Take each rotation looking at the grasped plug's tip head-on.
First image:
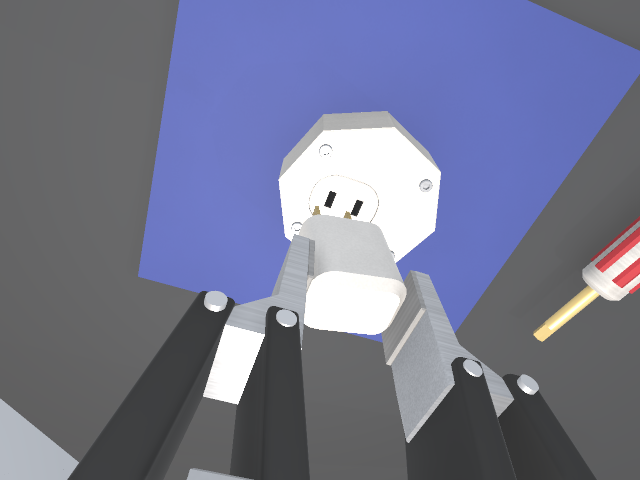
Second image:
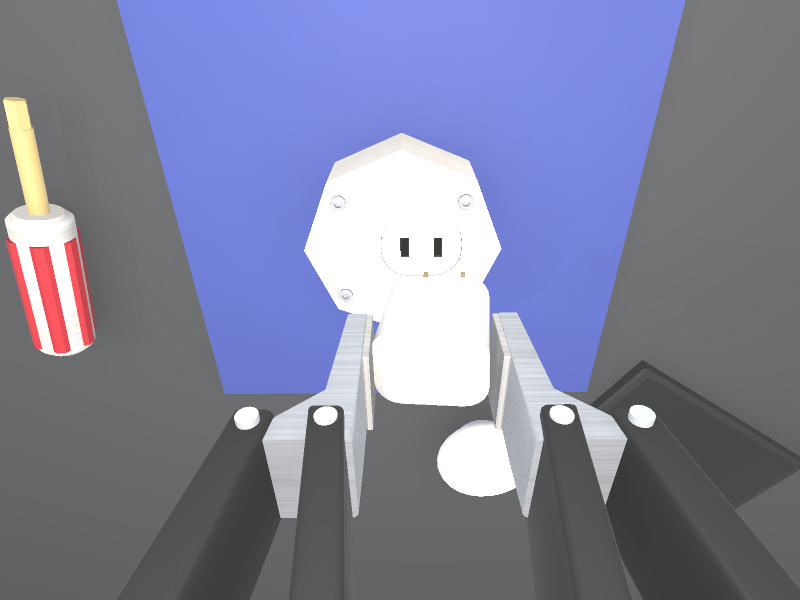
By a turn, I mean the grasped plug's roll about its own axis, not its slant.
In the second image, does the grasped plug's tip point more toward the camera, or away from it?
away
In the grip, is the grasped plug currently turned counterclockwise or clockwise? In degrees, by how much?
clockwise, 4°
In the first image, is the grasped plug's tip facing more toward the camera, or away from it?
away
